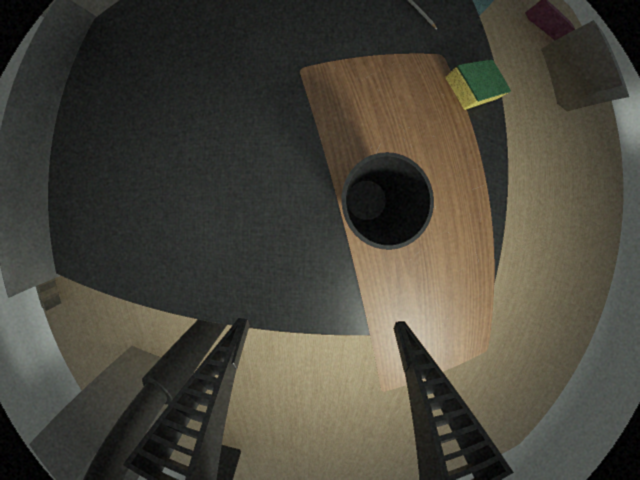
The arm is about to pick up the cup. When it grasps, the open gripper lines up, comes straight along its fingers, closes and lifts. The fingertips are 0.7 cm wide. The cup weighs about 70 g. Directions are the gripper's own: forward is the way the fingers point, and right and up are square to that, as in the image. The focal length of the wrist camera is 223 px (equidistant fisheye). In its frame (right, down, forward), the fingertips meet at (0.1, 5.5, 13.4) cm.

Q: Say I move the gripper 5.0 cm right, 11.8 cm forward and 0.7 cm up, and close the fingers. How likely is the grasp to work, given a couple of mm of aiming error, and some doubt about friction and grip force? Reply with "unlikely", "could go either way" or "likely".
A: unlikely
